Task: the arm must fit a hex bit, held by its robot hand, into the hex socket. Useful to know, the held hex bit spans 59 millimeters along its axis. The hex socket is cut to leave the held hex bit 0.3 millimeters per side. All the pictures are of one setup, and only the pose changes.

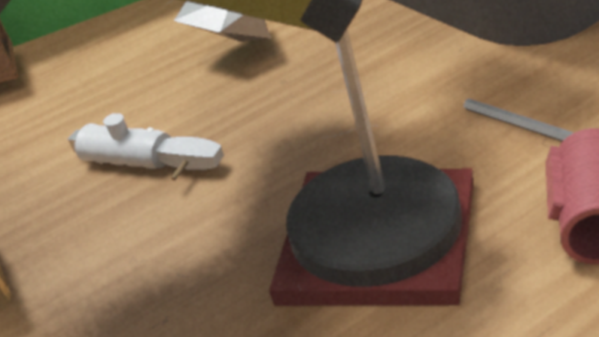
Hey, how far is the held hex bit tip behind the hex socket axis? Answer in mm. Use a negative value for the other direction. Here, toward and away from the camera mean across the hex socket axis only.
-1
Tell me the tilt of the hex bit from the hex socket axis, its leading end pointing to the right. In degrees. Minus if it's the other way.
2
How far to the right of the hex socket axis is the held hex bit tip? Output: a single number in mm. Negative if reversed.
1
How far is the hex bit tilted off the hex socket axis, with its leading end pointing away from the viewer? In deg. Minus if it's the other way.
-4
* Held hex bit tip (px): (378, 190)

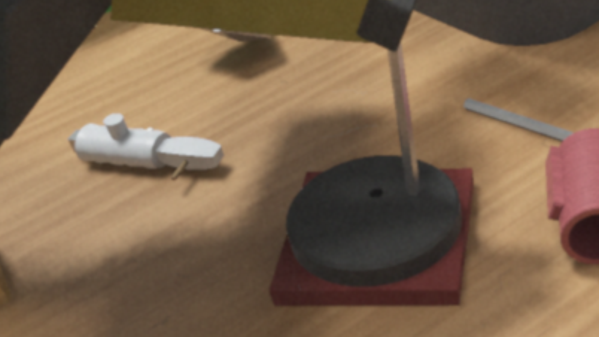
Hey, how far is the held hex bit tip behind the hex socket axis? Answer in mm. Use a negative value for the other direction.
-3
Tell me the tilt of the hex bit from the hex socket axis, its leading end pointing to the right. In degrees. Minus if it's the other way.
-1
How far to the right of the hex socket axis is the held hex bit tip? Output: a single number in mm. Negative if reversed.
9
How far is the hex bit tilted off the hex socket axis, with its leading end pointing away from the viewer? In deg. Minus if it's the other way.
-1
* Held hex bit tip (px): (413, 192)

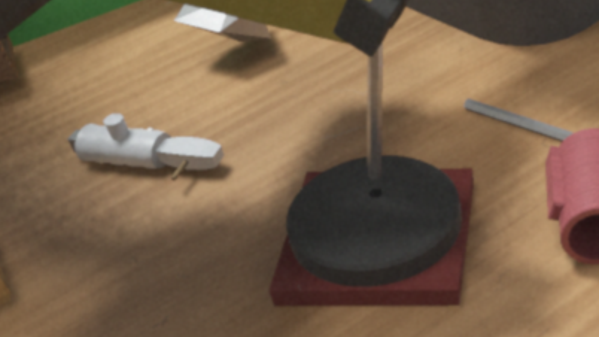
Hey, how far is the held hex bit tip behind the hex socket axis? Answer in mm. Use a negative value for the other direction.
1
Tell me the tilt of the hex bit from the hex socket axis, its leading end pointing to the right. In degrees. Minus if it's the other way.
-8
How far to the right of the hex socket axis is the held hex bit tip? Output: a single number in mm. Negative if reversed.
0
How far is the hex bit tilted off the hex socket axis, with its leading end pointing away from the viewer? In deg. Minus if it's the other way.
10
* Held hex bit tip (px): (374, 175)

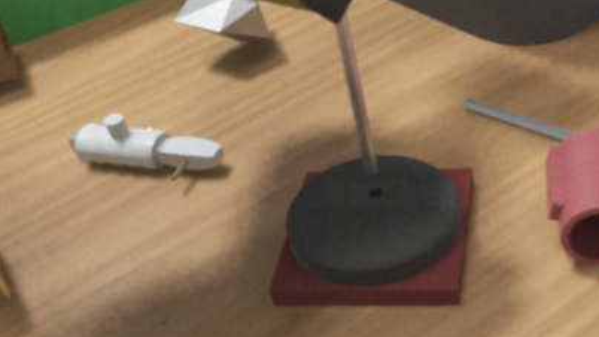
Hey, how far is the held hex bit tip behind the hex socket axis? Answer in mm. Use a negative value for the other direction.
0
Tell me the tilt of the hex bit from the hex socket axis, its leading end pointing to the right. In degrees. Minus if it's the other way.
0
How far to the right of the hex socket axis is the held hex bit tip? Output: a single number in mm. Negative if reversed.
0
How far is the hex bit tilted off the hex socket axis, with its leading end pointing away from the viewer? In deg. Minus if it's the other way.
0
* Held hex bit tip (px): (371, 171)

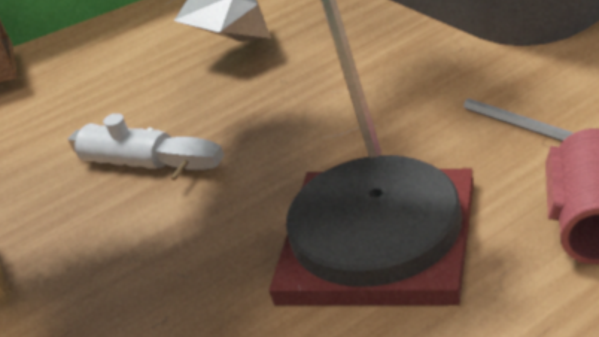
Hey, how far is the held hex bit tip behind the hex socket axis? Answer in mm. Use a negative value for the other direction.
-2
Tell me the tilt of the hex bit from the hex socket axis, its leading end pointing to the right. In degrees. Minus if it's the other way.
5
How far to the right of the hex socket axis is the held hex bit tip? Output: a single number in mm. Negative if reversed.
2
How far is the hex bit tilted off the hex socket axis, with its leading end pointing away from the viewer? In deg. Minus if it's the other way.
-8
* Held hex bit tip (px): (375, 154)

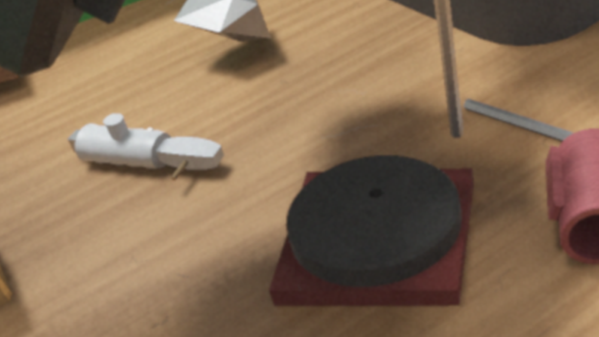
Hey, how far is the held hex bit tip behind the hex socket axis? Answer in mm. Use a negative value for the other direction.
12
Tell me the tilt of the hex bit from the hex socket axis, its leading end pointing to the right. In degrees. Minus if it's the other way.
0
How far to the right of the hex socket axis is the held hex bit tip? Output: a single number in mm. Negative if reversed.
22
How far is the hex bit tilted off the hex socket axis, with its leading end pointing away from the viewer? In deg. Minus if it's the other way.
1
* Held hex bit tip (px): (457, 135)

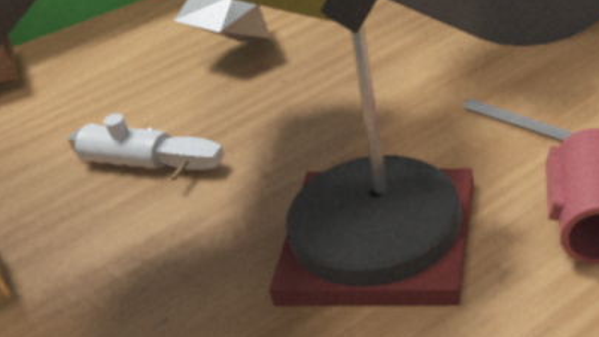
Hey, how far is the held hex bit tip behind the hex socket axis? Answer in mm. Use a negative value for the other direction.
0
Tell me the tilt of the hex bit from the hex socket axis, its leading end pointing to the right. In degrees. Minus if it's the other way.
-3
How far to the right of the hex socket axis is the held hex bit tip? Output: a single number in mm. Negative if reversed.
1
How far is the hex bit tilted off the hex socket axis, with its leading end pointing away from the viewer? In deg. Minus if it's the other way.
-10
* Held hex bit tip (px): (381, 190)

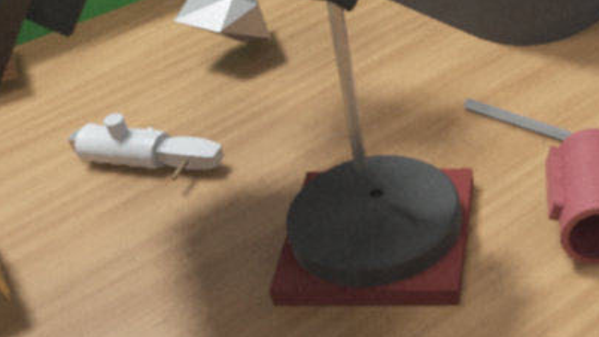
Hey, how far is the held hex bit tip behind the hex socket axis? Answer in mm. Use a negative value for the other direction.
1
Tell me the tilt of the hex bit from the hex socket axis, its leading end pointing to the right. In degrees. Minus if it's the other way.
-2
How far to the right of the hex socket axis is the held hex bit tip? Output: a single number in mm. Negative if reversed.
-2
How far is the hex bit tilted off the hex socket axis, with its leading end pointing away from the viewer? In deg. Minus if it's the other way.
-1
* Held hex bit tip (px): (361, 168)
